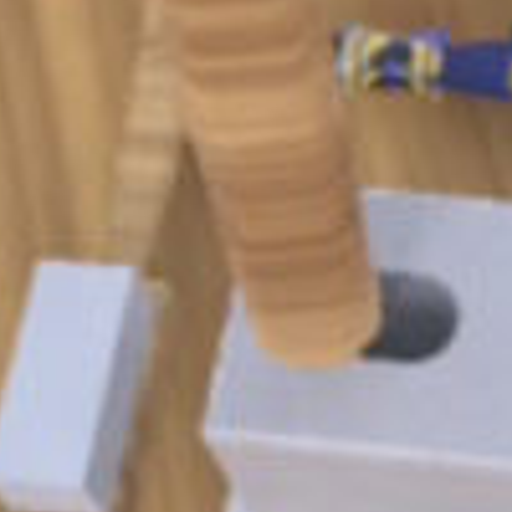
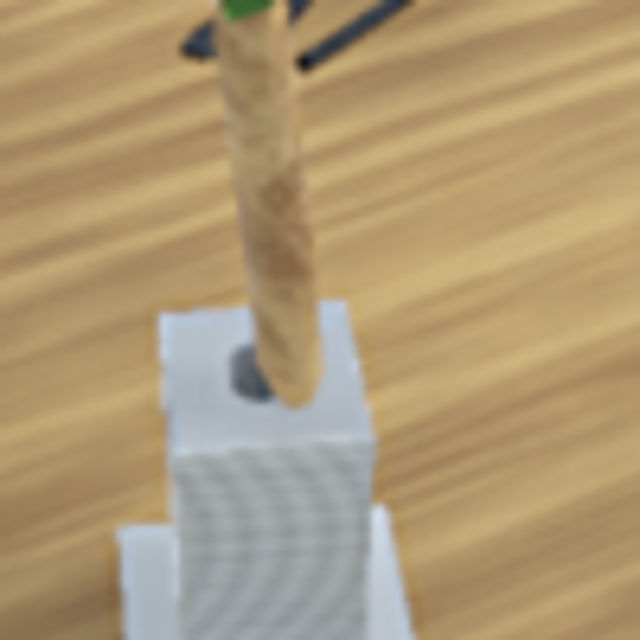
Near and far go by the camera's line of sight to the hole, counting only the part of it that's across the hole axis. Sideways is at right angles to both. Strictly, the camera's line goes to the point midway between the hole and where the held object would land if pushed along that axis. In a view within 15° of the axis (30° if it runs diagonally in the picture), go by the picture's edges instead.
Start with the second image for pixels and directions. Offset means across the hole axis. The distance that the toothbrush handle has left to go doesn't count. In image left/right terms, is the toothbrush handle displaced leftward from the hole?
No

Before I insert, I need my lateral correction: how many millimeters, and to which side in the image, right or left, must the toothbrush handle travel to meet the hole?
3.4 mm, left

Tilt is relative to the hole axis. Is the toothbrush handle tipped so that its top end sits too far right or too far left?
left

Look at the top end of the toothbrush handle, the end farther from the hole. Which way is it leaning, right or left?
Left

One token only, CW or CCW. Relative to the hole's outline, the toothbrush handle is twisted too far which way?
CCW

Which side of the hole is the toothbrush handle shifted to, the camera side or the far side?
The camera side, 4.2 mm.
